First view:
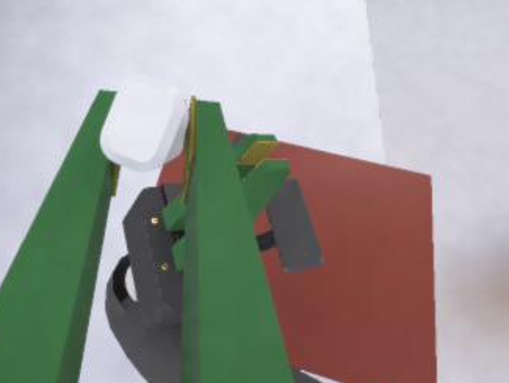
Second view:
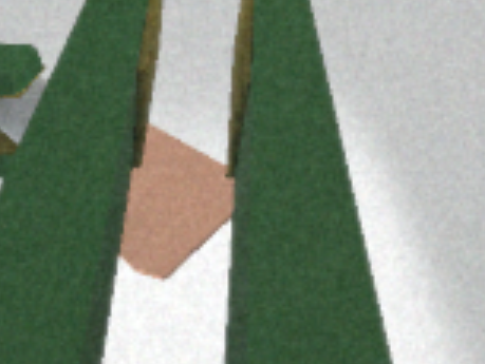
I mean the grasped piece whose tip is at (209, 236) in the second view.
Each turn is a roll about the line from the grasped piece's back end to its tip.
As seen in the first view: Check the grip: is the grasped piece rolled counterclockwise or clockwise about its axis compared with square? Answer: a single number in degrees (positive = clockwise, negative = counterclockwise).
+16
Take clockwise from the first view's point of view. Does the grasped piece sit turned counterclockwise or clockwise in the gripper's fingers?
clockwise
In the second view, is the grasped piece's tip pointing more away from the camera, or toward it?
toward
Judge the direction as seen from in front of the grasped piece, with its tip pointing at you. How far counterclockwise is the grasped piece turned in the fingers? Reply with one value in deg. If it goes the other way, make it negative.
+16
